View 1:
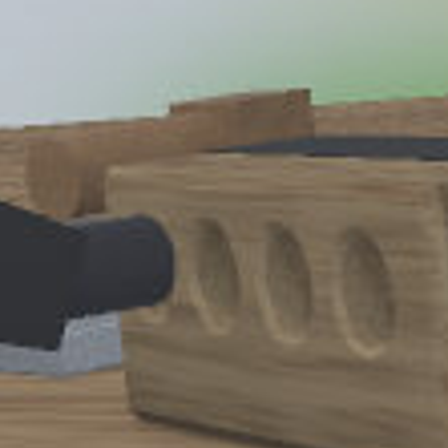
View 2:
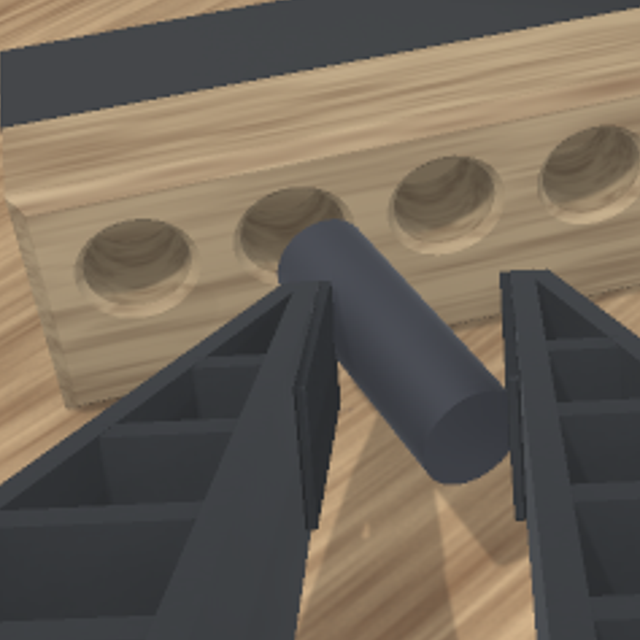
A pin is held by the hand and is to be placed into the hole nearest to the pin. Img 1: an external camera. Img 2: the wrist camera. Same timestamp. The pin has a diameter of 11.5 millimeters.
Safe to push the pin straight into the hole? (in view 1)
No. Tilt the pin's back end 16 degrees farther from the camera, pivoting on its tip. Move the pin 3.2 mm down in the image and 2.4 mm farther from the camera. Then slide it straight in.
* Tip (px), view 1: [145, 260]
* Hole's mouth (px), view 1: [212, 275]
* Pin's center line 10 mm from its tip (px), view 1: [84, 270]
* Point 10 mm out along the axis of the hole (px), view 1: [141, 287]
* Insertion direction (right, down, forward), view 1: [0.92, -0.14, 0.36]
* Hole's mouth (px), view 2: [294, 237]
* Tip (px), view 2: [322, 262]
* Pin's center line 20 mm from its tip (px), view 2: [403, 357]
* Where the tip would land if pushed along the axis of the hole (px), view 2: [307, 212]
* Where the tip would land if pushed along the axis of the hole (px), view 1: [216, 249]
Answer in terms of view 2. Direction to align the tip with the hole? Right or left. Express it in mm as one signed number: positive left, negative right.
2.3
